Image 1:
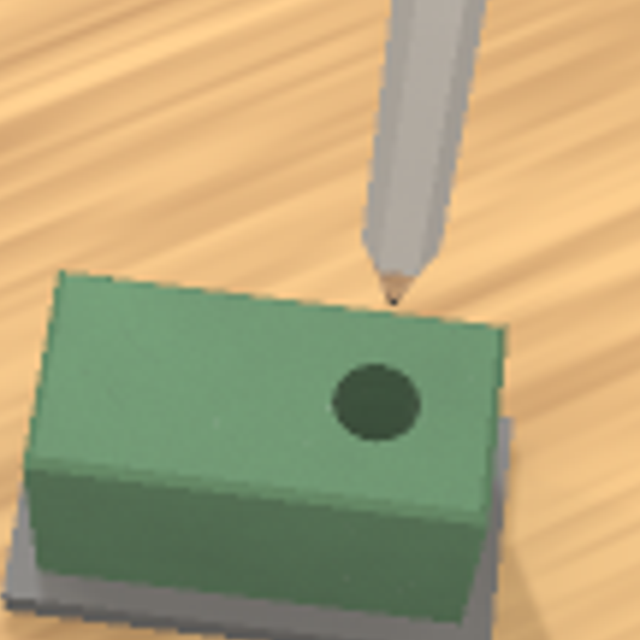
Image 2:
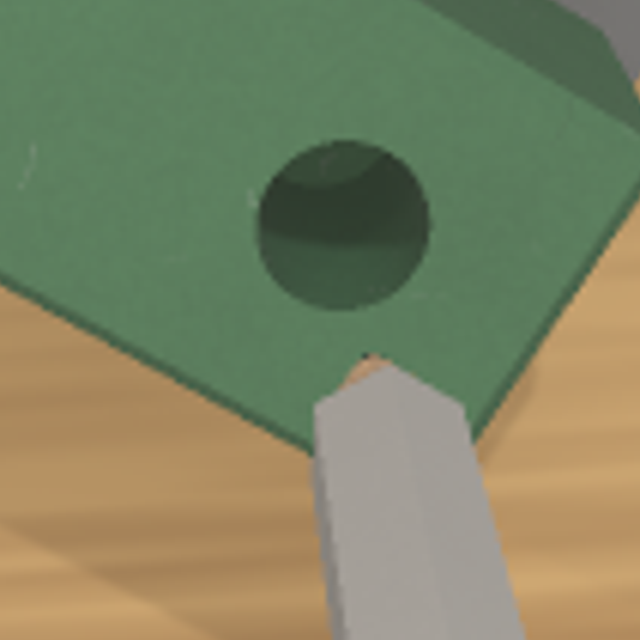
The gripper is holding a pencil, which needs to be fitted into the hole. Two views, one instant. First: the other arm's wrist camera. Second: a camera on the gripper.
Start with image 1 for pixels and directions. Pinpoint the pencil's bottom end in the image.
(392, 303)

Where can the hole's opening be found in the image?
(376, 402)

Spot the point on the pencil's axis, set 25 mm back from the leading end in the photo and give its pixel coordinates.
(410, 187)

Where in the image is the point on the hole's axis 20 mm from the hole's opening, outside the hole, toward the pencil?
(388, 326)

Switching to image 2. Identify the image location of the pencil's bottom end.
(369, 360)

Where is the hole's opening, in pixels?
(343, 226)

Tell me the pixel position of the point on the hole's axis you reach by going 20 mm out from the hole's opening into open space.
(362, 329)

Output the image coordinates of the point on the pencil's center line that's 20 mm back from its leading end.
(396, 493)

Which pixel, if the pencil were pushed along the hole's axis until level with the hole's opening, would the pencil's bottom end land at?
(343, 226)

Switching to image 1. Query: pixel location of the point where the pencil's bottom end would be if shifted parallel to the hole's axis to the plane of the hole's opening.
(376, 402)
